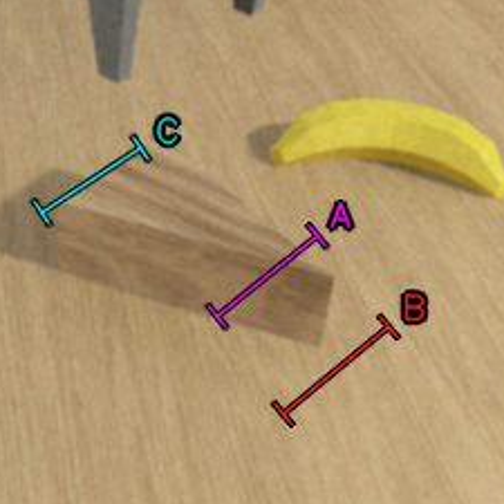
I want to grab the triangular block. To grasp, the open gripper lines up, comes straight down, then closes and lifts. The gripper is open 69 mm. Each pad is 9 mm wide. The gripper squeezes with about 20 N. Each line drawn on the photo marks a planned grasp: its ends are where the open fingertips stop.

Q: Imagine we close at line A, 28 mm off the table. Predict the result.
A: It's held firmly, and lifts cleanly.
